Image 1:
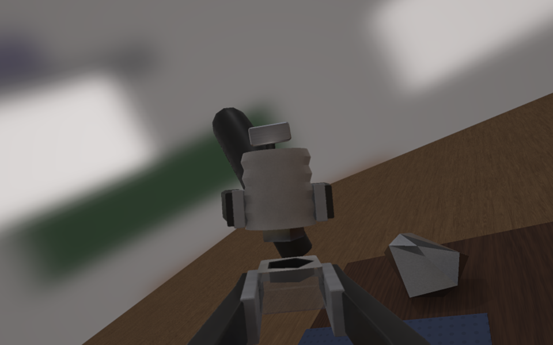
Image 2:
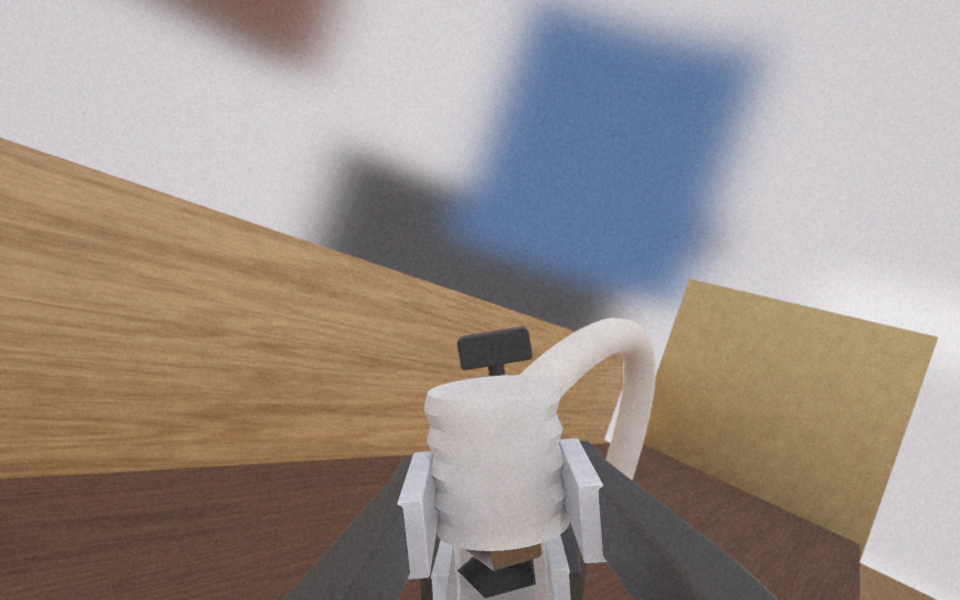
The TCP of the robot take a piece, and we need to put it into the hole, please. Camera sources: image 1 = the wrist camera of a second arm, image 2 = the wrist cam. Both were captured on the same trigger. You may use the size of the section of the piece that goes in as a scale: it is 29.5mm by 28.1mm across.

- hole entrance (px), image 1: (289, 263)
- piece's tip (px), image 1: (282, 238)
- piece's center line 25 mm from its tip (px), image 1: (279, 201)
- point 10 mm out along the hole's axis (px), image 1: (287, 247)
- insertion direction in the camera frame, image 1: [0.10, 0.99, -0.10]
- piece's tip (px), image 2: (504, 546)
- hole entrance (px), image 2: (499, 568)
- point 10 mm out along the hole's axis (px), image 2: (497, 544)
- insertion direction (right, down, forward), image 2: [0.07, 0.99, 0.13]
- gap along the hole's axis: 15.1 mm
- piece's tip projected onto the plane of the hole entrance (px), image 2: (507, 583)
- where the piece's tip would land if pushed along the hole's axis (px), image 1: (284, 260)

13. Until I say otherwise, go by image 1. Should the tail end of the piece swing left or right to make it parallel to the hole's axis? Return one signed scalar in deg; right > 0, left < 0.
-1.2

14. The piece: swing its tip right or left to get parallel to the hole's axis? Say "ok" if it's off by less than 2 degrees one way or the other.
ok

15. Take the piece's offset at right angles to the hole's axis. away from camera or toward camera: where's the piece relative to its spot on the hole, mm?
away from camera, 8.7 mm

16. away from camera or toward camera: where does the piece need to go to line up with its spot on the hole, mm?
toward camera, 8.7 mm

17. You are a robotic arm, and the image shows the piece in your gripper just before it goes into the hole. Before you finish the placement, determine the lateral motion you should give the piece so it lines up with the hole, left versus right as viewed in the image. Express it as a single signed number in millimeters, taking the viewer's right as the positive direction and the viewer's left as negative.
+2.9 mm

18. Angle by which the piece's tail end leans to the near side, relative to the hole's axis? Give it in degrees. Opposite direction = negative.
2.5

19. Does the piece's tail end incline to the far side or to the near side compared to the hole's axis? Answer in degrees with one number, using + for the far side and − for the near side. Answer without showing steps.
-2.5

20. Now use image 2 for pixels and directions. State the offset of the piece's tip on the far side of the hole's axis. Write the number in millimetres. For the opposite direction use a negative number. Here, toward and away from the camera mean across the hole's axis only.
-8.8

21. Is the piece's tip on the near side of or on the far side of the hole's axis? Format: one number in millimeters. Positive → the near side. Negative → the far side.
8.8
